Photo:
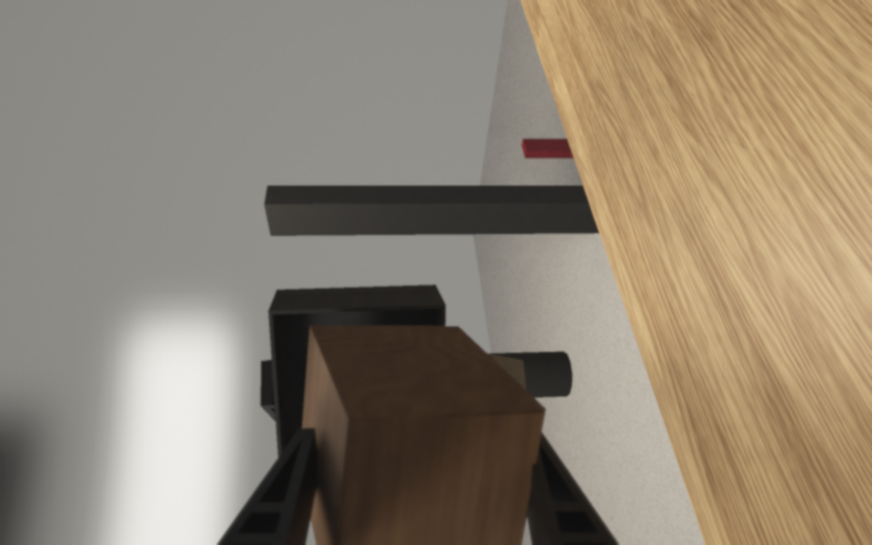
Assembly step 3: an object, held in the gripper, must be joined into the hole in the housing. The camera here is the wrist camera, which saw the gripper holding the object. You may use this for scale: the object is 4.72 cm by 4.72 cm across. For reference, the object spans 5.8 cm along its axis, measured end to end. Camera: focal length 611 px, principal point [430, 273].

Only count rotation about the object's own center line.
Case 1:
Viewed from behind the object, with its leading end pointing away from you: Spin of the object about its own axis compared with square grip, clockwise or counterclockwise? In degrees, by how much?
clockwise, 7°
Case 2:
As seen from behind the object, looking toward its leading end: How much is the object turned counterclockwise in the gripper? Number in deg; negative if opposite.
-7
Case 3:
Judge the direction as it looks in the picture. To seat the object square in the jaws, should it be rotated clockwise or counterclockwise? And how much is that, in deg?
counterclockwise, 7°
